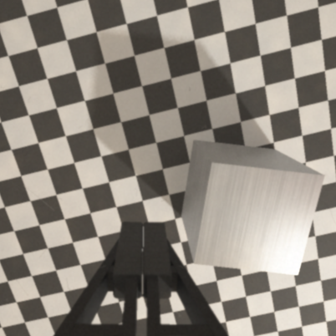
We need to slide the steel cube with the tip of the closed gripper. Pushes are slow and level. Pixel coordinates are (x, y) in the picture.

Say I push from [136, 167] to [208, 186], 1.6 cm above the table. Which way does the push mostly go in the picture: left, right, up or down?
right

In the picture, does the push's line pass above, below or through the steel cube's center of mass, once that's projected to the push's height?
Through it

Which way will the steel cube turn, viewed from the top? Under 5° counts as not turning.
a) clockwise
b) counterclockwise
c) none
c
